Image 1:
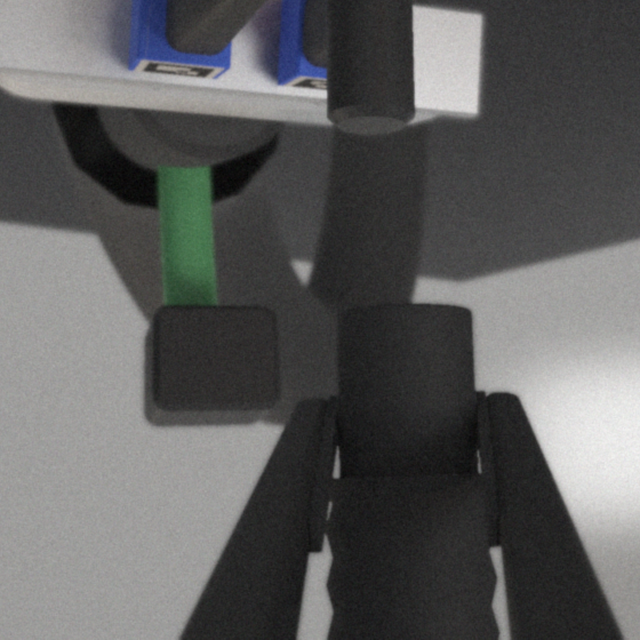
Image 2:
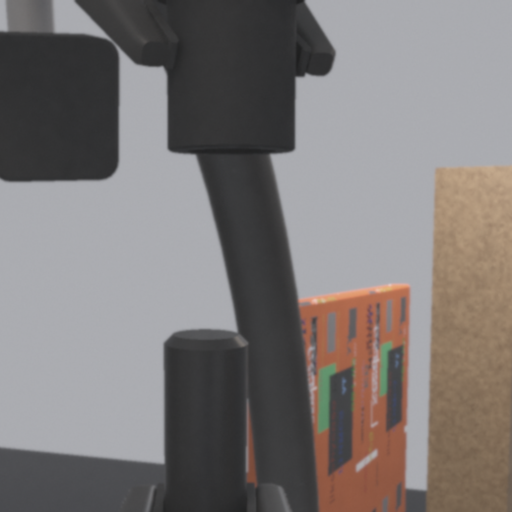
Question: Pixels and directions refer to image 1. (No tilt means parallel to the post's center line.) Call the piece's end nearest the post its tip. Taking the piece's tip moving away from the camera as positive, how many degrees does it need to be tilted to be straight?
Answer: -2°
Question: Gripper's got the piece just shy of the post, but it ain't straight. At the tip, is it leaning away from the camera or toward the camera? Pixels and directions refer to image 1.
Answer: Away
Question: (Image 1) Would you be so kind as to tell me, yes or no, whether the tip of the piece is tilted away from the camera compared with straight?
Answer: Yes
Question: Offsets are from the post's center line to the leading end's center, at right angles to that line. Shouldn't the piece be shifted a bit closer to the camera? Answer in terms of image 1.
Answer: No
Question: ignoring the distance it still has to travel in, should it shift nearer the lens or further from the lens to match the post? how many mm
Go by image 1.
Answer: further from the lens, 1 mm
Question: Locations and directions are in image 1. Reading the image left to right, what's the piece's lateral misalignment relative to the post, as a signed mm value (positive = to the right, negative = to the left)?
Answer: +4 mm
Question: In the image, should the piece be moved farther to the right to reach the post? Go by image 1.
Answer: No
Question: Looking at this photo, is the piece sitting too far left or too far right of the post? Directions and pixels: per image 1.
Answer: It's sitting too far right.
